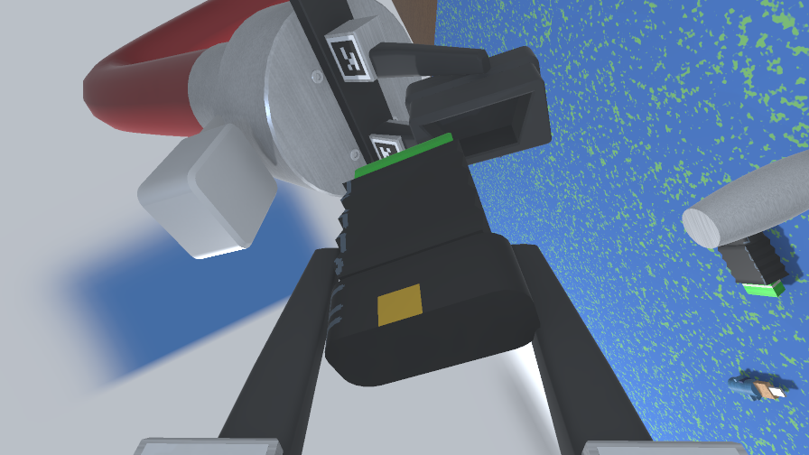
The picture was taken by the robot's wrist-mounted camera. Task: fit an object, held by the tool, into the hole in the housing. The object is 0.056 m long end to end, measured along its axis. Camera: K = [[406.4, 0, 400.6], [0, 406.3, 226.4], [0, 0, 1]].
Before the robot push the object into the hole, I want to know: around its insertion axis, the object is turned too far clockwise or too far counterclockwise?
Too far counterclockwise
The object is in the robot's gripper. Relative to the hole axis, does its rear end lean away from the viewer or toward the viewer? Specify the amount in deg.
toward, 1°
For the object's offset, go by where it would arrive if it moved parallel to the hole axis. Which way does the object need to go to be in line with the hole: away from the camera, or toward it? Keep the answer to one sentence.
It needs to go toward the camera.
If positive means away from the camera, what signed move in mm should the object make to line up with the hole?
-3.3 mm
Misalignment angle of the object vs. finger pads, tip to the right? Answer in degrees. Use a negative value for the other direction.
-4
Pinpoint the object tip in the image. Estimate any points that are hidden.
[409, 167]
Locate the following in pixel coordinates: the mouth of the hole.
[480, 132]
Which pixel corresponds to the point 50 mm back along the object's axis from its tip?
[427, 312]
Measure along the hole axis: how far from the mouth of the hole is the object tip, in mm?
9.2 mm
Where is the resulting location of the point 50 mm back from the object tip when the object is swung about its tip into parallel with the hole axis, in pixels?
[402, 318]
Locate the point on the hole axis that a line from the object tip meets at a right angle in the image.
[484, 148]
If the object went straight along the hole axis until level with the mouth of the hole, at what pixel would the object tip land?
[410, 150]
